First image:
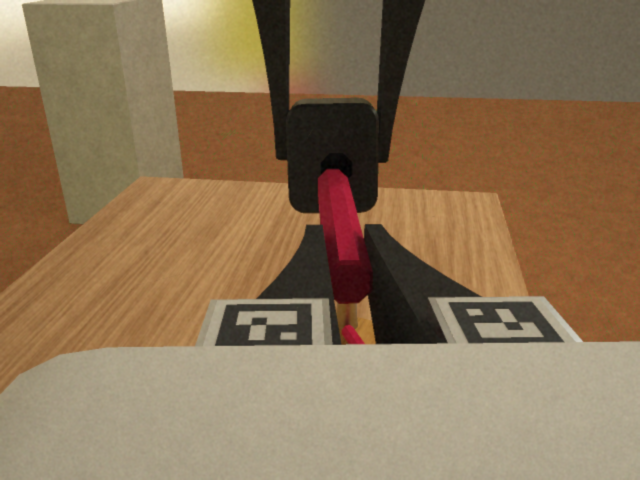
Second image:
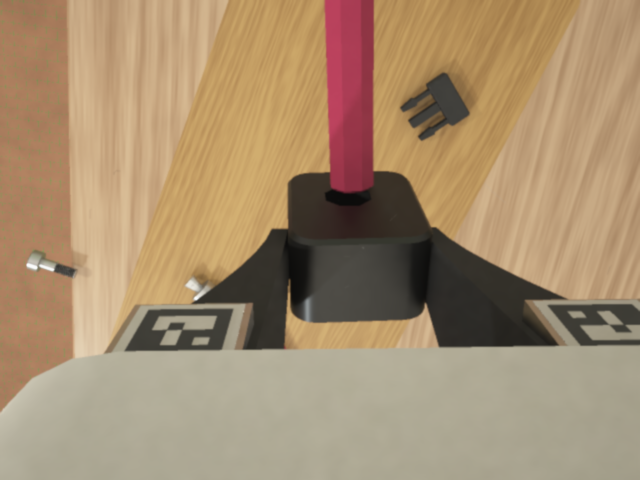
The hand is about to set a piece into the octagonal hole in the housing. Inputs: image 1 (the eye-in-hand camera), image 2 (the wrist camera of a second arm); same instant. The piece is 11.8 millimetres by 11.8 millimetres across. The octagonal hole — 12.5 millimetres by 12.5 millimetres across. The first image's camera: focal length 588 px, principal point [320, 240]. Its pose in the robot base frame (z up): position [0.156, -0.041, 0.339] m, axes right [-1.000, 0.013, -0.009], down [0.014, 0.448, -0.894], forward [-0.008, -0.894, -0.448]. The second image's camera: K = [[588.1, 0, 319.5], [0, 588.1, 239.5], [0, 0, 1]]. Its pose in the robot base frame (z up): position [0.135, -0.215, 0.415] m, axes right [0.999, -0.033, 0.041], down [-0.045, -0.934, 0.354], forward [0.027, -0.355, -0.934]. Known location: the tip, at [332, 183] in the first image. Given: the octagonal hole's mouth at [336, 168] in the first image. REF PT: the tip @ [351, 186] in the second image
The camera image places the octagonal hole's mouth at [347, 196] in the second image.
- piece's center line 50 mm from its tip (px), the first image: [339, 224]
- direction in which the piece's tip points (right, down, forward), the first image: [-0.02, -0.35, 0.94]
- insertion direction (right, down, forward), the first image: [0.01, -0.32, 0.95]
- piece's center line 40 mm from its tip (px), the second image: [349, 38]
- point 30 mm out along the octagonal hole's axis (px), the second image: [350, 86]
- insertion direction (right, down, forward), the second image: [0.00, 0.87, 0.48]
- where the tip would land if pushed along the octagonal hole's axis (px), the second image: [351, 187]
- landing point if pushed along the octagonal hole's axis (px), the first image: [332, 183]
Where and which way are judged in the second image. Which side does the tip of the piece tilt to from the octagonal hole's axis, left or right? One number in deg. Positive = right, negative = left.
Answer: +2
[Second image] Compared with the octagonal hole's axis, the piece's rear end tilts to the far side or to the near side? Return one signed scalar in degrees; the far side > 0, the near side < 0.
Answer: +2
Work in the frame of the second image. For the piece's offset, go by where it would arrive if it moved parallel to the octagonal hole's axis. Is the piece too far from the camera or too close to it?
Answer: Too far from the camera, by 6.0 mm.
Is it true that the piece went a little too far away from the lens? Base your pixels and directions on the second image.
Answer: Yes
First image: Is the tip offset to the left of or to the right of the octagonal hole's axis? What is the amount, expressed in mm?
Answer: left, 1.5 mm
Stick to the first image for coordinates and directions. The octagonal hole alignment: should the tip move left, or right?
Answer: right
